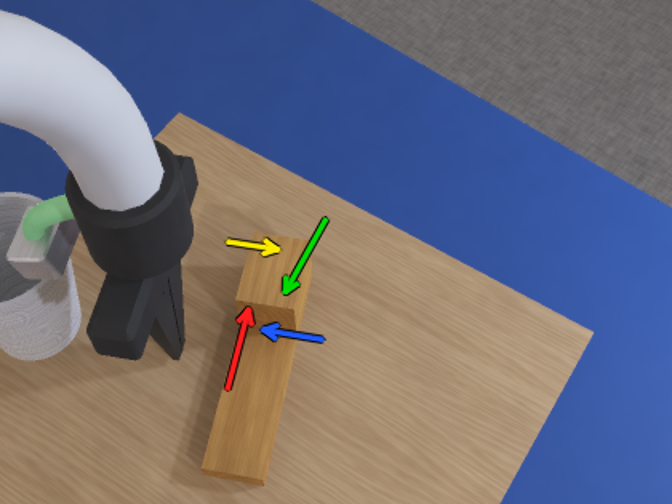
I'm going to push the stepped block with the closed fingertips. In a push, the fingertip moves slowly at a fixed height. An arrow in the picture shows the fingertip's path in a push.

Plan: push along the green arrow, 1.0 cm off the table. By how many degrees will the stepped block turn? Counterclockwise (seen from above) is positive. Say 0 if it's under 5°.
0

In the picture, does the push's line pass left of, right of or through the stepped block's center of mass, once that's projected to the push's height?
Through it

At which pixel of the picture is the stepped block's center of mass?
(267, 324)

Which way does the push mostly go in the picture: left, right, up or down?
down

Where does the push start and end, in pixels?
From (325, 219) to (285, 291)
